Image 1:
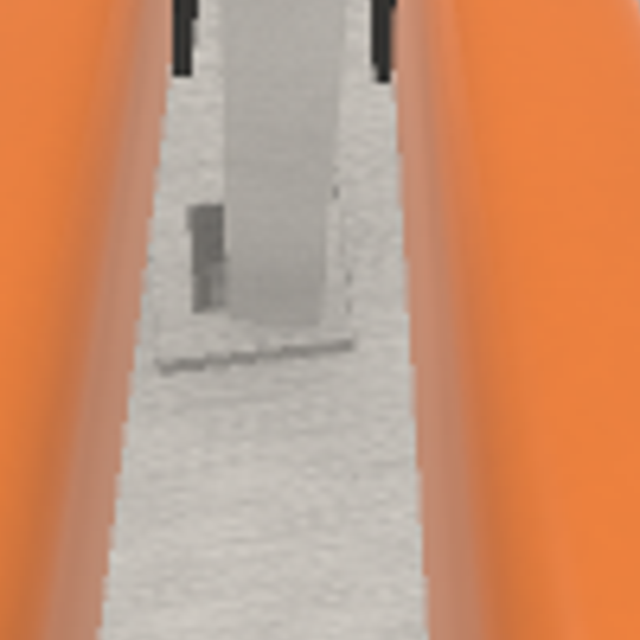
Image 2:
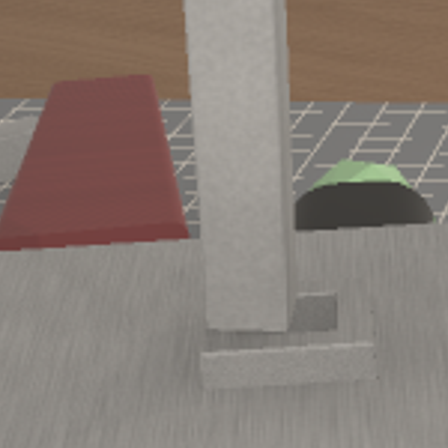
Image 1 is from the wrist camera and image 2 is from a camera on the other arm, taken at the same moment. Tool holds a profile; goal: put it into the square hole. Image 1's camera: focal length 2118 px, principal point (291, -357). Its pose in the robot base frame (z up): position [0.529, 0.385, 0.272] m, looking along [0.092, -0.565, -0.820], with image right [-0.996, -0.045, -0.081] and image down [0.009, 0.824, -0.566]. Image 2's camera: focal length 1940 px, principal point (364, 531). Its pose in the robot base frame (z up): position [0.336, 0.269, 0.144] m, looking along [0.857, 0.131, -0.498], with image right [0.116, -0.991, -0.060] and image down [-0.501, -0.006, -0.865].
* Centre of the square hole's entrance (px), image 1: (245, 251)
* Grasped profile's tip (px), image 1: (275, 279)
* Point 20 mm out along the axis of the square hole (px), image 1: (225, 185)
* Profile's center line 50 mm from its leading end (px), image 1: (282, 67)
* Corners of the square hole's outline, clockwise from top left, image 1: (188, 206), (293, 193), (303, 298), (195, 311)
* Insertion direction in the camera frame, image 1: [0.08, 0.57, 0.82]
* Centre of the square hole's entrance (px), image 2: (287, 313)
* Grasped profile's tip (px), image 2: (252, 309)
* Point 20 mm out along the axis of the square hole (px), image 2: (274, 159)
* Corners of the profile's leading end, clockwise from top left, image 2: (218, 288), (298, 291), (288, 331), (206, 328)
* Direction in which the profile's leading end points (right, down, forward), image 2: [0.02, 0.81, 0.58]
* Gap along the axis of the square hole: 2.1 mm
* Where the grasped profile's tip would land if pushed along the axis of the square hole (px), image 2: (254, 325)
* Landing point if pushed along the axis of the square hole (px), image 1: (277, 285)

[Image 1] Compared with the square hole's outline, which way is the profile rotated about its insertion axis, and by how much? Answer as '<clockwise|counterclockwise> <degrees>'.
clockwise 7

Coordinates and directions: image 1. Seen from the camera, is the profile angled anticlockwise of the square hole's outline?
No

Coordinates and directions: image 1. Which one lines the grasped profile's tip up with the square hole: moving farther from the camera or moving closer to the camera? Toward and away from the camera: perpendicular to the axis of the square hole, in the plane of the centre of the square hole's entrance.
Farther

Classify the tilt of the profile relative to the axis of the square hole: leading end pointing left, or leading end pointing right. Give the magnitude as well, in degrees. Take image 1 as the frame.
Left, 6 deg

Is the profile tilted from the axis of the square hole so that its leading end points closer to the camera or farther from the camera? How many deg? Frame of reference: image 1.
Closer, 1 deg

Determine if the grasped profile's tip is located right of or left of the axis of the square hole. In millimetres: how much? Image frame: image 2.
Left, 4.2 mm
